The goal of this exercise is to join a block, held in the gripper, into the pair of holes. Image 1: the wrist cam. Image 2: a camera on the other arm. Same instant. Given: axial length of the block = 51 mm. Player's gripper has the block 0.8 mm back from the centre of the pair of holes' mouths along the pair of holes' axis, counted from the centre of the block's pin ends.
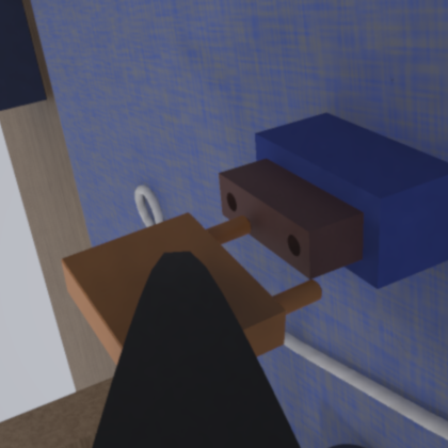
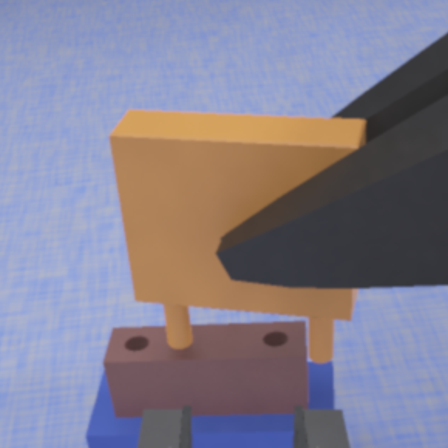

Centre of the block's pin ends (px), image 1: (279, 254)
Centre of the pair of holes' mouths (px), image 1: (260, 222)
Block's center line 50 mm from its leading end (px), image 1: (102, 327)
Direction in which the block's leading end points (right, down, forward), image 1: [0.87, -0.35, 0.36]
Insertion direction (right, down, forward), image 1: [0.88, -0.32, 0.35]
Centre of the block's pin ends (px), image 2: (249, 350)
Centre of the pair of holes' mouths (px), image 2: (205, 341)
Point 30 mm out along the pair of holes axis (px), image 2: (189, 220)
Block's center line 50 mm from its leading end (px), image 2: (236, 130)
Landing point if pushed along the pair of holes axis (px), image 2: (249, 353)
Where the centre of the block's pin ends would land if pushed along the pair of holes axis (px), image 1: (282, 253)

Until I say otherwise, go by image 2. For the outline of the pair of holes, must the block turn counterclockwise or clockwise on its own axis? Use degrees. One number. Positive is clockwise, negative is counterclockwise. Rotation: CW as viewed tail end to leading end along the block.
-10

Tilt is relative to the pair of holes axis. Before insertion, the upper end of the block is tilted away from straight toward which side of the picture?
Right

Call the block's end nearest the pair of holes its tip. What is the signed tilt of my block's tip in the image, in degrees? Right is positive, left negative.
-2°

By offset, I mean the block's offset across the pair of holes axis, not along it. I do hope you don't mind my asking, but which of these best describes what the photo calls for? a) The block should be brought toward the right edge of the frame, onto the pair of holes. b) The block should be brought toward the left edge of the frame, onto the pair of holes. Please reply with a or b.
b

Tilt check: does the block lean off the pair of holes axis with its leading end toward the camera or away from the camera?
Away

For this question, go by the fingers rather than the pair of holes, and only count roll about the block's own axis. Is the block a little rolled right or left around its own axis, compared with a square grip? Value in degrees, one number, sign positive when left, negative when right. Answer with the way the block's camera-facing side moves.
0

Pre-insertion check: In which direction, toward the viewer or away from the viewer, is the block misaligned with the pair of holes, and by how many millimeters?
Toward the viewer, 6.2 mm

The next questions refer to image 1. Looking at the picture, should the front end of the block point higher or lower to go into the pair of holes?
lower

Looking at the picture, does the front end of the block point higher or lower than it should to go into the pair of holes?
higher
